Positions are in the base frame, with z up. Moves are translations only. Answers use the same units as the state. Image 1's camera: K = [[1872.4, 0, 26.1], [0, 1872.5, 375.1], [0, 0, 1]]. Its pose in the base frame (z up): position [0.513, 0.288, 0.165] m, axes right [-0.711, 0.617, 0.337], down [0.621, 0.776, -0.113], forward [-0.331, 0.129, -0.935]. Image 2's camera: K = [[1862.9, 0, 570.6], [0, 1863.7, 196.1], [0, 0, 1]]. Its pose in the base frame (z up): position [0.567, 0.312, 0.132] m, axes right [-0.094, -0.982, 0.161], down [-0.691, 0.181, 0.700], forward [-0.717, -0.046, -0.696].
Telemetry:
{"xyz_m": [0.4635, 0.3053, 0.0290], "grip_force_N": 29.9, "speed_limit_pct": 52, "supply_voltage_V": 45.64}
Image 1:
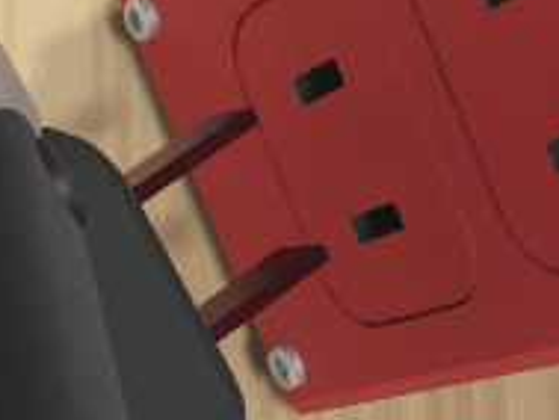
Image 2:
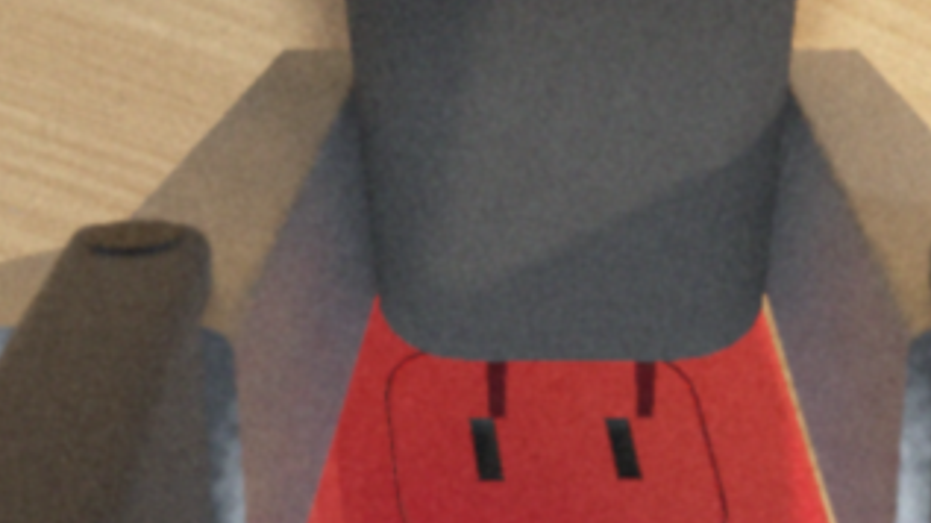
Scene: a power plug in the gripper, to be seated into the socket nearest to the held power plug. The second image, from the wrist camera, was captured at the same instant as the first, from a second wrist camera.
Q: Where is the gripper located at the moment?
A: [0.4635, 0.3053, 0.0290]
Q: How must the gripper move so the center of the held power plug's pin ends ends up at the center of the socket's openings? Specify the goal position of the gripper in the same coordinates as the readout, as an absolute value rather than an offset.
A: [0.4561, 0.3075, 0.0291]
